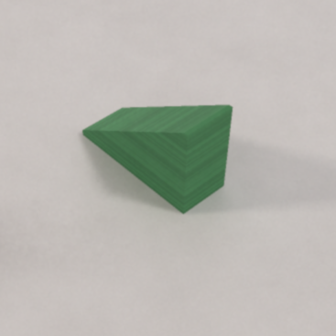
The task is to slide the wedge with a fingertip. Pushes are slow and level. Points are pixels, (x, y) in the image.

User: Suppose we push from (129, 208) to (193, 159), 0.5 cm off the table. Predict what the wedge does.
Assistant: It slides, and turns counterclockwise by about 40° (seen from above).
